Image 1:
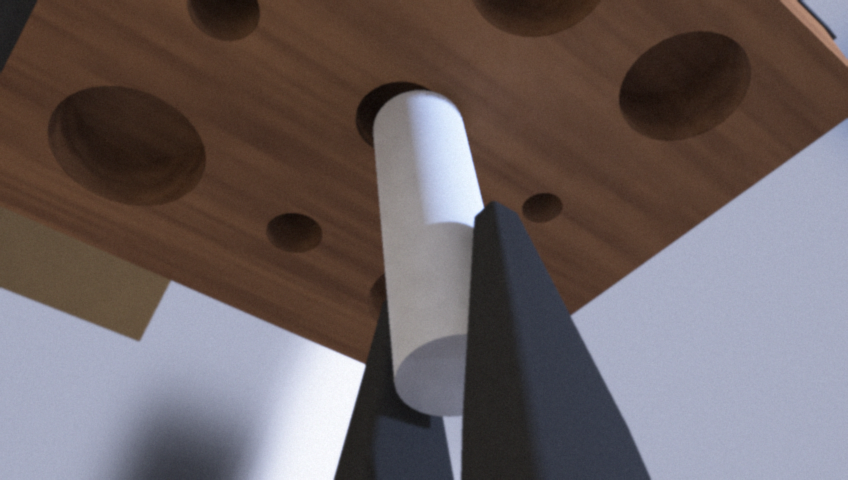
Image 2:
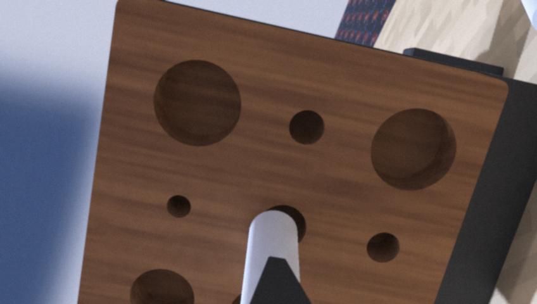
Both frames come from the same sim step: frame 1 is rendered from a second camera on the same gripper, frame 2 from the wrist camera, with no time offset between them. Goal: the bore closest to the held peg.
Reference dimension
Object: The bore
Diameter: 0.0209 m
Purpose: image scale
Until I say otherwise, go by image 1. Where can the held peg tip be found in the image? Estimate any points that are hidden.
(418, 129)

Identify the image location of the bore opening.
(401, 120)

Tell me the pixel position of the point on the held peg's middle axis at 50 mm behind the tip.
(442, 281)

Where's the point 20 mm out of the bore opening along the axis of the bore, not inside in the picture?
(402, 176)

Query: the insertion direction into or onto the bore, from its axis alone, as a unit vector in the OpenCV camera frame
[-0.03, -0.70, 0.71]

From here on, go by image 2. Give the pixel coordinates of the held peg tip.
(273, 231)

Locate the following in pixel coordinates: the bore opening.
(282, 227)

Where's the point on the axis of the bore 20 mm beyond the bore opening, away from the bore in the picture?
(283, 248)

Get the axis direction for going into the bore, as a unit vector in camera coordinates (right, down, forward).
[0.00, -0.28, 0.96]

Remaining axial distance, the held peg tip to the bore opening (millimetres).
2.5 mm

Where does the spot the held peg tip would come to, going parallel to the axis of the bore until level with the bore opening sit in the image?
(273, 229)

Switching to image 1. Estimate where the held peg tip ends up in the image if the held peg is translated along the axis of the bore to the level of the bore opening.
(417, 123)

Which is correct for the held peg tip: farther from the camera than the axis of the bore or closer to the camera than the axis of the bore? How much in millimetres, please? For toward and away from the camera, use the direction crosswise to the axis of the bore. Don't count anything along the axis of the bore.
Farther, 1.0 mm

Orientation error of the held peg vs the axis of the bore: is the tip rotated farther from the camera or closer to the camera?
Farther

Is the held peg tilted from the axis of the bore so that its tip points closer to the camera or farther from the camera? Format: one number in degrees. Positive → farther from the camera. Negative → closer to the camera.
4

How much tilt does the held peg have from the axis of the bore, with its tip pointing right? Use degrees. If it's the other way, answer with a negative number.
-4

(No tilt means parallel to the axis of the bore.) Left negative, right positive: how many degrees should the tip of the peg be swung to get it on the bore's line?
4°

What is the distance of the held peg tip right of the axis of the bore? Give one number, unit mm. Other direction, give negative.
3.8

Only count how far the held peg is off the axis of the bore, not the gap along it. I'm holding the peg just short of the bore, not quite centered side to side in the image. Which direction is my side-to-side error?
Rightward.
